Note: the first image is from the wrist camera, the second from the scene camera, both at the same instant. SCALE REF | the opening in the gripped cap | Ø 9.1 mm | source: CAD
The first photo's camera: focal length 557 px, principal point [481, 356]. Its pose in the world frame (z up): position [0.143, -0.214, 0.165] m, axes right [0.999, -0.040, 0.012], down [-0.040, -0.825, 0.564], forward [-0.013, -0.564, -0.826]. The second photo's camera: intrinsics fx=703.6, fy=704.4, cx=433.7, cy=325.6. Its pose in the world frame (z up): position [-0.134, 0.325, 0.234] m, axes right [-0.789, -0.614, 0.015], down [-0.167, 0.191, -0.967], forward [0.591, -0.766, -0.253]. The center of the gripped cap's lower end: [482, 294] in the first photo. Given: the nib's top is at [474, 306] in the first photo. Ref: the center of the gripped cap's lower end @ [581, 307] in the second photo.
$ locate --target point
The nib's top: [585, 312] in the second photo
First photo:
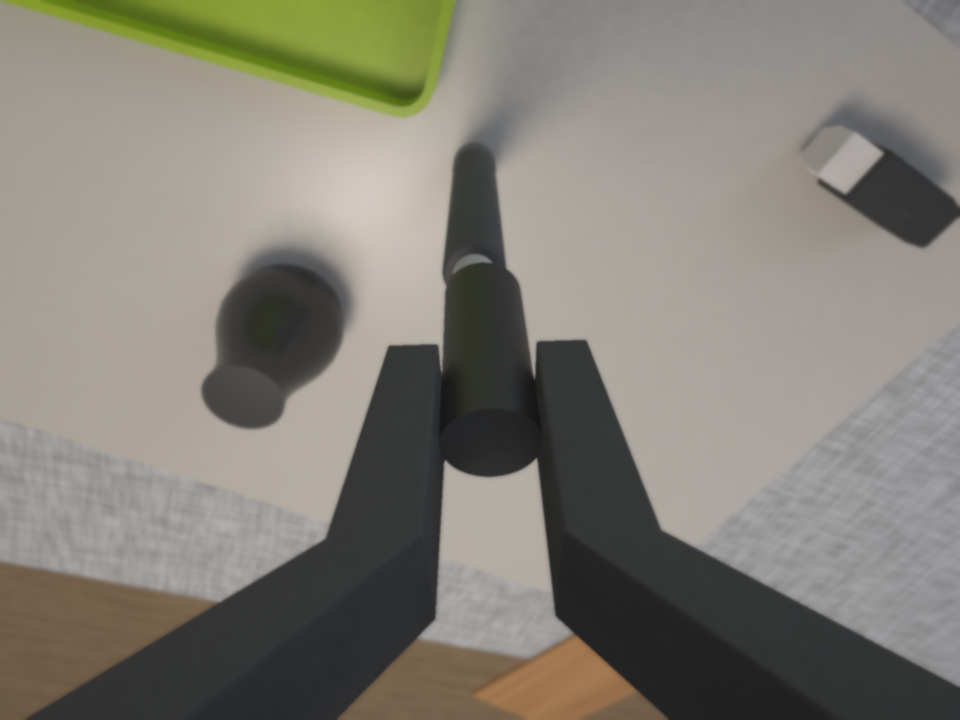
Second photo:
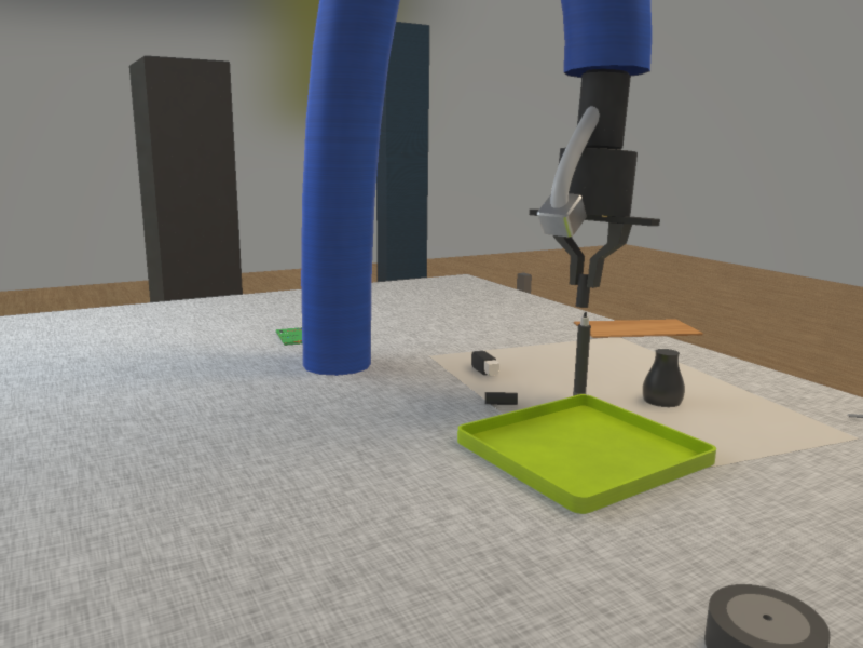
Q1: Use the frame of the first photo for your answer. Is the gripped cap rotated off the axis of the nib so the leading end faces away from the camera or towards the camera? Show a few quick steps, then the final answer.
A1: If it were straight, the gripped cap would be seen about 28° from end-on
It's seen about 34° from end-on
Its back end leans 34 - 28 = 6° away from the camera, so its leading end points towards the camera
Answer: Towards
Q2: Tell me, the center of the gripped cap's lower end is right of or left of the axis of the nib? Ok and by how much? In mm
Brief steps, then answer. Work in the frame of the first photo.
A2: Leading end at [482, 294], nib at [474, 306]
Gap along the axis ≈ 5.5 mm
Pushed straight on, it lands at [482, 278]
Its miss has a component of 8.3 px right
Scale that way ≈ 6.16 px/mm
Offset = 8.3 / 6.16 = 1.3 mm
Answer: 1.3 mm right
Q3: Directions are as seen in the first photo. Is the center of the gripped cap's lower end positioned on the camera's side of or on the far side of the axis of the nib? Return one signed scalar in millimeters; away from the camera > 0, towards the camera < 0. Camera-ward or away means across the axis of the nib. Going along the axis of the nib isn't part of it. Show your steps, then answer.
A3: The first photo: leading end at [482, 294], nib at [474, 306]
The second photo: leading end at [581, 307], nib at [585, 312]
Let g be the gap along the axis, d the offset away from the first photo's camera, and s the offset to the right in the first photo
s ≈ 1.3 mm
In the first photo it looks -1.8 mm out along the axis: 0.49 g + 0.87 d - 0.01 s = -1.8
In the second photo it looks 4.4 mm out along the axis: 0.97 g + 0.2 d + 0.1 s = 4.4
Solving: g = 5.5 mm, d = -5.1 mm
Answer: -5.1
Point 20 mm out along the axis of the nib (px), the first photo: [474, 378]
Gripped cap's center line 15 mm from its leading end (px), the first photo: [486, 358]
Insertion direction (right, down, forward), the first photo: [-0.01, -0.56, 0.83]
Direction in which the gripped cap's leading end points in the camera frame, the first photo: [-0.03, -0.65, 0.76]
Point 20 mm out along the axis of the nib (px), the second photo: [586, 290]
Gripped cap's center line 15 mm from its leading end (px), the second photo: [583, 290]
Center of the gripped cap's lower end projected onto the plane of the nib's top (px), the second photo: [581, 312]
